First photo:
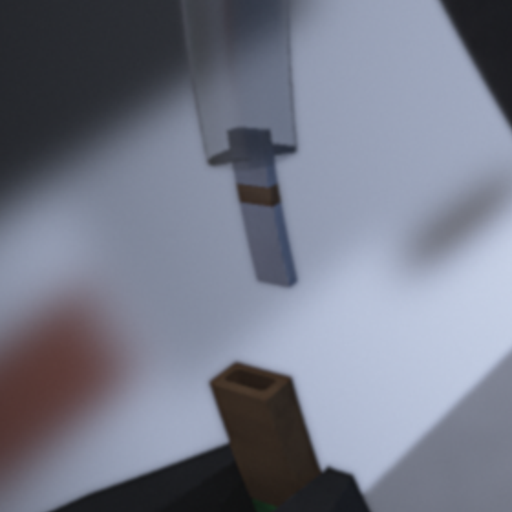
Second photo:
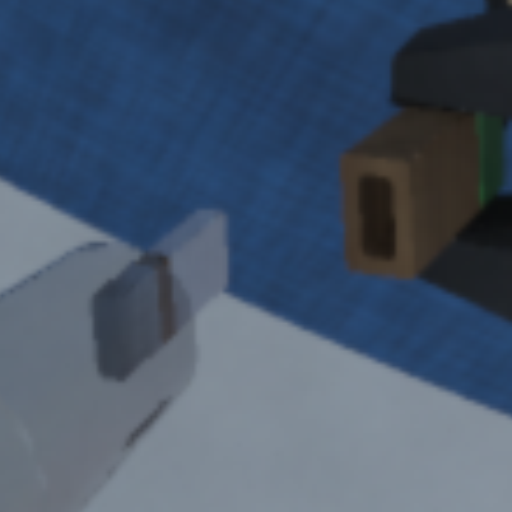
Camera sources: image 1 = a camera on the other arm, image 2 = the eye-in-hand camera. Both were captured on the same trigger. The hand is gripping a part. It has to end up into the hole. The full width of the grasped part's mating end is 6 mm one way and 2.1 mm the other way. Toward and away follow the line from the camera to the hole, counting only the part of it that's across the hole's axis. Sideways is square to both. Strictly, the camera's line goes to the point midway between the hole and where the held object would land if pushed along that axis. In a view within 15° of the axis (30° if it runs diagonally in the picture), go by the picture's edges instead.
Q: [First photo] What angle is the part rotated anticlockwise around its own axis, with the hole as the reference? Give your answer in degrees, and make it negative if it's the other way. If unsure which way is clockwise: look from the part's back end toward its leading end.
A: -1
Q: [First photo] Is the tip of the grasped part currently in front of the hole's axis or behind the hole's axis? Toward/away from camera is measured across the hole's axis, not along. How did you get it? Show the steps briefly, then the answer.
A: The first photo: leading end at (277, 281), hole at (249, 379)
The second photo: leading end at (215, 246), hole at (377, 217)
Let g be the gap along the axis, d the offset away from the first photo's camera, and s the offset to the right in the first photo
s ≈ 6.5 mm
In the first photo it looks 10.6 mm out along the axis: 0.88 g + 0.47 d - 0.02 s = 10.6
In the second photo it looks 11.0 mm out along the axis: 0.49 g + 0.87 d + 0.03 s = 11.0
Solving: g = 8.0 mm, d = 7.9 mm
Answer: behind
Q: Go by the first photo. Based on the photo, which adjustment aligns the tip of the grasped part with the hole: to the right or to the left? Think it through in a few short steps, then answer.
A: Leading end at (277, 281), hole at (249, 379)
Gap along the axis ≈ 7.9 mm
Pushed straight in, it lands at (290, 339)
Its miss has a component of 49.8 px to the right
Scale that way ≈ 7.63 px/mm
Offset = 49.8 / 7.63 = 6.5 mm
Answer: left
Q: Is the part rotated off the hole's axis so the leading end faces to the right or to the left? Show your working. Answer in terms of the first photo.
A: Leading end at (277, 281)
30 mm back along its center line: (237, 32)
If it were straight, that would be at (246, 30)
The difference has a component of 9.3 px to the left
At about 8.16 px/mm, that's 9.3 / 8.16 = 1.1 mm
Its back end leans asin(1.1 / 30) = 2° that way, so its leading end points to the right
Answer: right
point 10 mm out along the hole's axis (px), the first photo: (228, 300)
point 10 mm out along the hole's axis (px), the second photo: (328, 260)
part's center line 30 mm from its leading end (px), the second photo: (31, 404)
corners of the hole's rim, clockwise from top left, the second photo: (357, 173), (392, 177), (396, 261), (362, 256)
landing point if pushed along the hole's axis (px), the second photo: (258, 214)
